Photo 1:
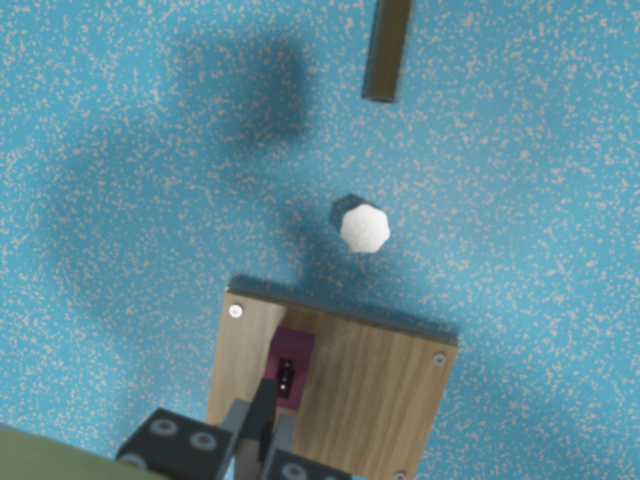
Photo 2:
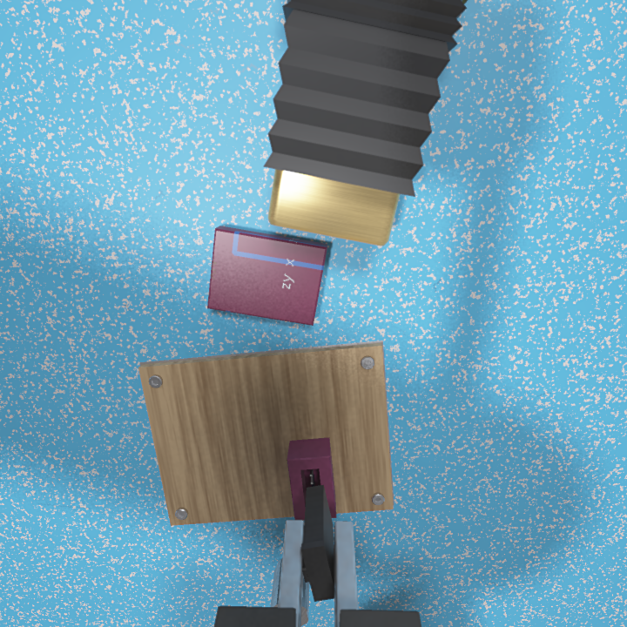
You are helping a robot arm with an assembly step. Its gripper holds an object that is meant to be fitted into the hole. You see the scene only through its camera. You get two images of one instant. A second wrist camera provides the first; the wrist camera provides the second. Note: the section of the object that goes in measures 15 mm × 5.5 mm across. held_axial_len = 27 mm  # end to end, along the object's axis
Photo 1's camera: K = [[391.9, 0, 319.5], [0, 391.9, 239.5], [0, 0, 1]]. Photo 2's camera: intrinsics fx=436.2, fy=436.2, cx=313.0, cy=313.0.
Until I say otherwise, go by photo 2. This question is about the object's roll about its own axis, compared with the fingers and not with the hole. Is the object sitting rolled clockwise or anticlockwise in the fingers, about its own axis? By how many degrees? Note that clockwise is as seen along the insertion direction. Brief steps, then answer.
Across its tip, its midline runs from (311, 507) to (328, 504)
Square in the fingers, that would run from (311, 505) to (328, 506)
So it's rolled about 12° anticlockwise
Final answer: 12° anticlockwise

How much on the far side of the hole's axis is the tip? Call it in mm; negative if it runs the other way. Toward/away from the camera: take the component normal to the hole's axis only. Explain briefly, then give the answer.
Photo 2: tip at (319, 506), hole at (312, 489)
Photo 1: tip at (269, 398), hole at (284, 378)
Let g be the gap along the axis, d the offset away from photo 2's camera, and s the offset to the right in photo 2
s ≈ 2.7 mm
In photo 2 it looks 4.7 mm out along the axis: 0.58 g + 0.82 d - 0.01 s = 4.7
In photo 1 it looks 7.0 mm out along the axis: 0.59 g - 0.81 d - 0.03 s = 7.0
Solving: g = 10.1 mm, d = -1.4 mm
Final answer: -1.4

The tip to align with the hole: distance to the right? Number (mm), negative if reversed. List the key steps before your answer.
Tip at (319, 506), hole at (312, 489)
Gap along the axis ≈ 10.1 mm
Pushed straight in, it lands at (320, 486)
Its miss has a component of 7.9 px to the right
Scale that way ≈ 2.94 px/mm
Offset = 7.9 / 2.94 = 2.7 mm
Final answer: -2.7

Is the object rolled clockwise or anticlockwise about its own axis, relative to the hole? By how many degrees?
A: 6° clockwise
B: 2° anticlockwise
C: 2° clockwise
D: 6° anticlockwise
D
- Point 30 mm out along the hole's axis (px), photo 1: (263, 445)
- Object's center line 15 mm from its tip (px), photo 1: (257, 432)
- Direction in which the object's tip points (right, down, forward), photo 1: [0.10, -0.26, 0.96]
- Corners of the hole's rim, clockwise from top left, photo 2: (300, 470), (319, 468), (323, 509), (305, 510)
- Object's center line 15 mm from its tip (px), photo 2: (319, 541)
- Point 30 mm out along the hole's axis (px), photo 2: (309, 558)
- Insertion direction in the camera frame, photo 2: [0.02, -0.23, 0.97]
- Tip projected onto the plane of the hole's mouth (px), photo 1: (275, 379)

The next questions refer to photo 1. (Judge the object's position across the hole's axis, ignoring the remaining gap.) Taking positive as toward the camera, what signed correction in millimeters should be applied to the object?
+1.4 mm

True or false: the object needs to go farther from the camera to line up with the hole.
False

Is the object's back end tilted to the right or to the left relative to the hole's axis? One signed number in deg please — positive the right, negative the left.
0
